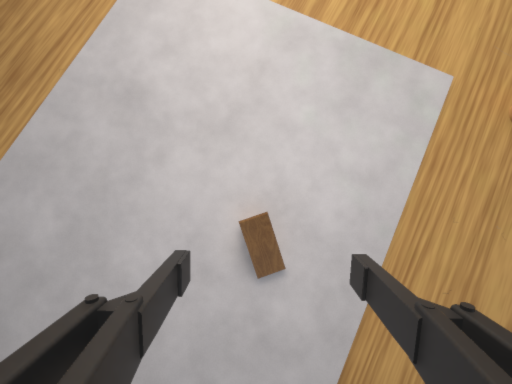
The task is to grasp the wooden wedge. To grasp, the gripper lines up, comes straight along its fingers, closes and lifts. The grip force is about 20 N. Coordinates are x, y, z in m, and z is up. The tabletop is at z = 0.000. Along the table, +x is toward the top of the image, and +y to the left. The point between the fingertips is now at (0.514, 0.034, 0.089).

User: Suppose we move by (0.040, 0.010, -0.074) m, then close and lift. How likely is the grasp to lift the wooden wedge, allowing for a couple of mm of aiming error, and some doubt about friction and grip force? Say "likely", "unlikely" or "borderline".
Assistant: likely
